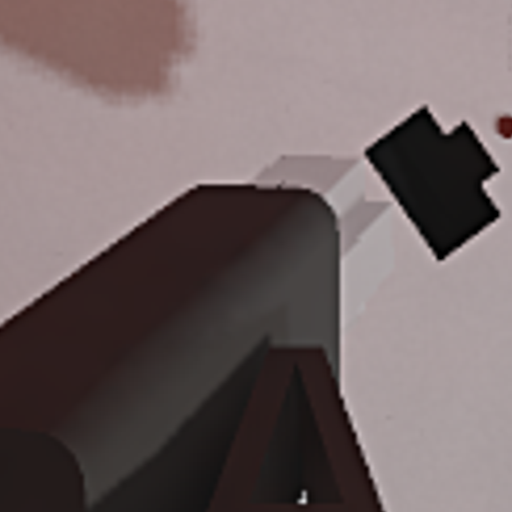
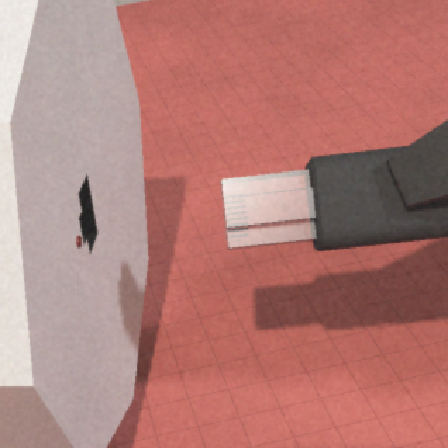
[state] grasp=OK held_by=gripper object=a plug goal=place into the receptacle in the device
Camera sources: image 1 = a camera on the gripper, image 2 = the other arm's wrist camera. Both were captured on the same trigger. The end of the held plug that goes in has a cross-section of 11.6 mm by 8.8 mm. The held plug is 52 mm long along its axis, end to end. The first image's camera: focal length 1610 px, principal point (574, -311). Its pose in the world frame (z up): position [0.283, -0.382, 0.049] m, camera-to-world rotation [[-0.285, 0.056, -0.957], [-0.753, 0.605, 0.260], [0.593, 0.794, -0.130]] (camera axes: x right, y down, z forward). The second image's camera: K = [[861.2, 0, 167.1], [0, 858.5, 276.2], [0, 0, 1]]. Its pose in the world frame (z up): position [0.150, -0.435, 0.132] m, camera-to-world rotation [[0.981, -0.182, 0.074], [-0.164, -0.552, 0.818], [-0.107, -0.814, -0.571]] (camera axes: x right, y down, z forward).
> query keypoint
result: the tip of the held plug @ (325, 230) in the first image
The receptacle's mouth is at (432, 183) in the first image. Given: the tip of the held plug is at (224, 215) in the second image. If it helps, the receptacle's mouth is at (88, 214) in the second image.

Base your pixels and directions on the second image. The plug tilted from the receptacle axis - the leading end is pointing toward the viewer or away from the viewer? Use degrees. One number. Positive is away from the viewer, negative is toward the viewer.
-7
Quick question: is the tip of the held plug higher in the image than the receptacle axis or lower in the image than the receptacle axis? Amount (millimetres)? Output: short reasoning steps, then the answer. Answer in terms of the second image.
Leading end at (224, 215), receptacle at (88, 214)
Gap along the axis ≈ 22.6 mm
Pushed straight in, it lands at (96, 218)
Its miss has a component of 4.7 px toward the bottom of the picture
Scale that way ≈ 5.78 px/mm
Offset = 4.7 / 5.78 = 0.8 mm
So: lower, 0.8 mm
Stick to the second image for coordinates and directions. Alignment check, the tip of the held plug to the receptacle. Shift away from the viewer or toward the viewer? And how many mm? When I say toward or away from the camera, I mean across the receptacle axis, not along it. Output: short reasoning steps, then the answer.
The second image: leading end at (224, 215), receptacle at (88, 214)
The first image: leading end at (325, 230), receptacle at (432, 183)
Let g be the gap along the axis, d the offset away from the second image's camera, and s the offset downward in the second image
s ≈ 0.8 mm
In the second image it looks 23.1 mm out along the axis: 0.97 g + 0.26 d = 23.1
In the first image it looks -4.3 mm across the axis (right is positive): -0.73 d - 0.69 s = -4.3
Solving: g = 22.4 mm, d = 5.1 mm
So: toward, 5.1 mm
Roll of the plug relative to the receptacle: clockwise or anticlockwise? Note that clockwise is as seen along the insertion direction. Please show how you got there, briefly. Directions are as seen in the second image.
Across its leading end, its midline runs from (220, 182) to (227, 249)
Matched to the receptacle, that would run from (221, 186) to (226, 243)
So it's rolled about 37° clockwise
So: clockwise
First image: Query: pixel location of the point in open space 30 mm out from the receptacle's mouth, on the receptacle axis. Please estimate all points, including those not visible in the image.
(374, 258)
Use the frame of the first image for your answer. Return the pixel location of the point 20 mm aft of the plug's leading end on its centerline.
(230, 325)
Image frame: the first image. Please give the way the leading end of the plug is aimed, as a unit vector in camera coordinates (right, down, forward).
[0.16, 0.02, 0.99]
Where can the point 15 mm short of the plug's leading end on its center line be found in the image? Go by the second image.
(311, 205)
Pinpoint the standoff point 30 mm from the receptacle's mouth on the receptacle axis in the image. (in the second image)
(265, 209)
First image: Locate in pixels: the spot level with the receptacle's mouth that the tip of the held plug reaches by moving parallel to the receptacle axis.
(376, 178)
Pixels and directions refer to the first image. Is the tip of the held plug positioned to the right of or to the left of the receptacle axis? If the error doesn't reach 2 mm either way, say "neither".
left
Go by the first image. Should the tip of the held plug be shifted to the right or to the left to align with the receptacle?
right
